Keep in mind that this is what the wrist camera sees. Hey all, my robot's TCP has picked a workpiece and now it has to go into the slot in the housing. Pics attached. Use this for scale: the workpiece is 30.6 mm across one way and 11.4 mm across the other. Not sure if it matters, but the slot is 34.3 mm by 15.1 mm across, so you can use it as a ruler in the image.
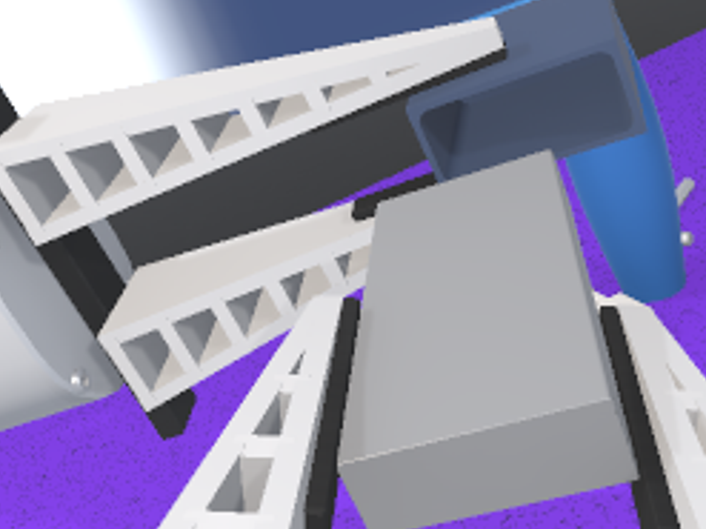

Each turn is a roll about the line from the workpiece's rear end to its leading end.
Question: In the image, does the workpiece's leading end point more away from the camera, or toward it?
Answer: away
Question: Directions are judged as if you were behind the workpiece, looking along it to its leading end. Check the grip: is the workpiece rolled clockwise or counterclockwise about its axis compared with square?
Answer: counterclockwise
